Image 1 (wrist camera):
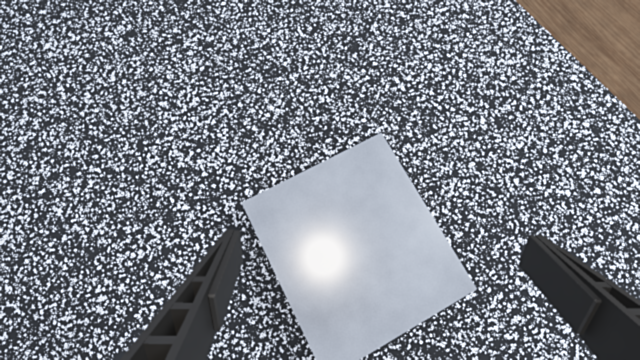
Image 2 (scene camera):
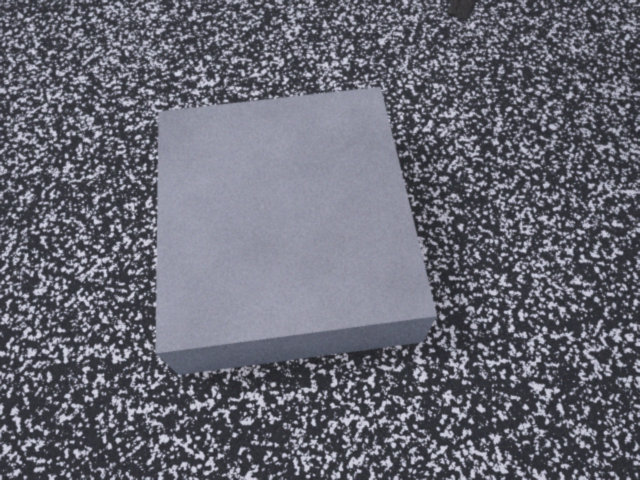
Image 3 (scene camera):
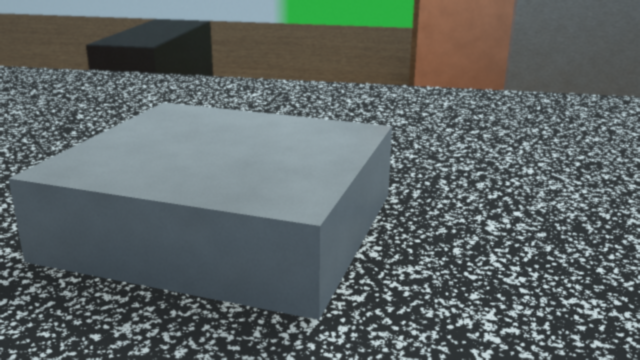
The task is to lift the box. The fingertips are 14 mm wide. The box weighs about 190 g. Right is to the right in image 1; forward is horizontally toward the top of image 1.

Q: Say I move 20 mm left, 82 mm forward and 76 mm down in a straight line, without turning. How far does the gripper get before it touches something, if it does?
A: All the way
